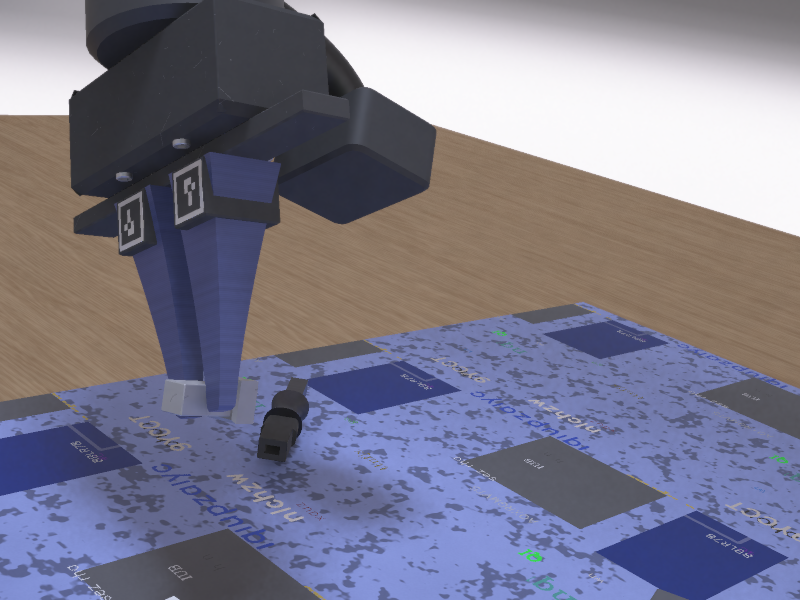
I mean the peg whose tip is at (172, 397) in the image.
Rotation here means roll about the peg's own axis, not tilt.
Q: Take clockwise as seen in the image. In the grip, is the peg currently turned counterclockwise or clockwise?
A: Clockwise
